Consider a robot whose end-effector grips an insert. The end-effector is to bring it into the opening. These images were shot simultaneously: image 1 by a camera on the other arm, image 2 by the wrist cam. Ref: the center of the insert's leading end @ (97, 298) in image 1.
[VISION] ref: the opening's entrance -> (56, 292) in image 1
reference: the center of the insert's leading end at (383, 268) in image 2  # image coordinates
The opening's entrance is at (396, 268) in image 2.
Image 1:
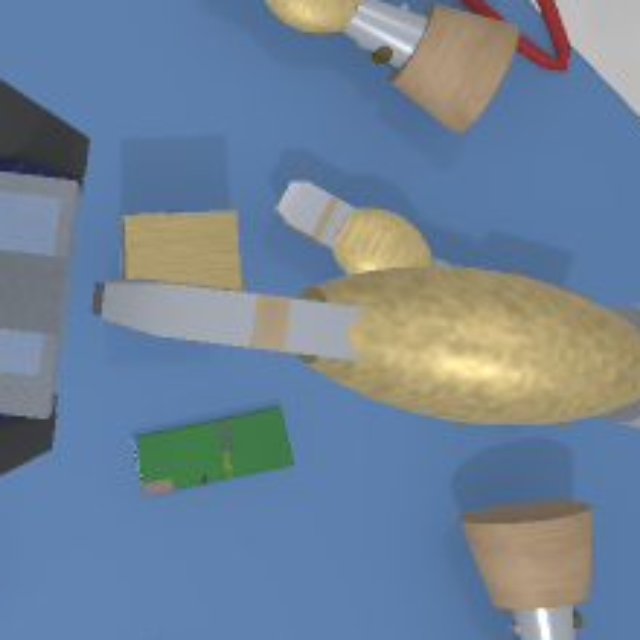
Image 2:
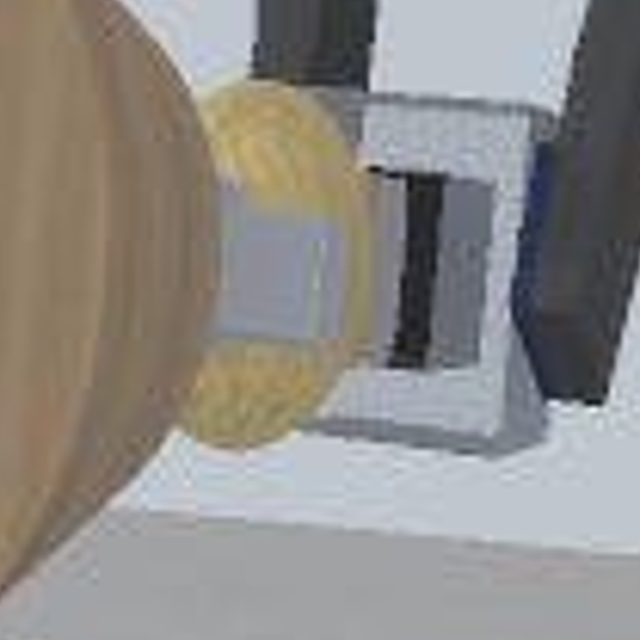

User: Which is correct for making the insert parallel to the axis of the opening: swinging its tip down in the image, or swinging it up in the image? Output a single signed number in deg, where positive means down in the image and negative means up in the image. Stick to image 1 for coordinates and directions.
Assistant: 0
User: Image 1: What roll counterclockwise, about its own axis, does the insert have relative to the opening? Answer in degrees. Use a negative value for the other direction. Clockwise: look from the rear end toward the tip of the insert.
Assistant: 0
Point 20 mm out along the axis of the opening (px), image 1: (247, 316)
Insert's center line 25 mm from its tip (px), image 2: (303, 266)
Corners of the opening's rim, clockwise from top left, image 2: (366, 166), (445, 172), (426, 372), (347, 362)
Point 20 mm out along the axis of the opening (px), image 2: (336, 266)
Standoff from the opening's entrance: 4.3 mm
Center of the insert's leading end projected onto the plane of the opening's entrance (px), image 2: (395, 269)
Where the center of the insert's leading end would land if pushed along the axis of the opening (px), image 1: (56, 293)
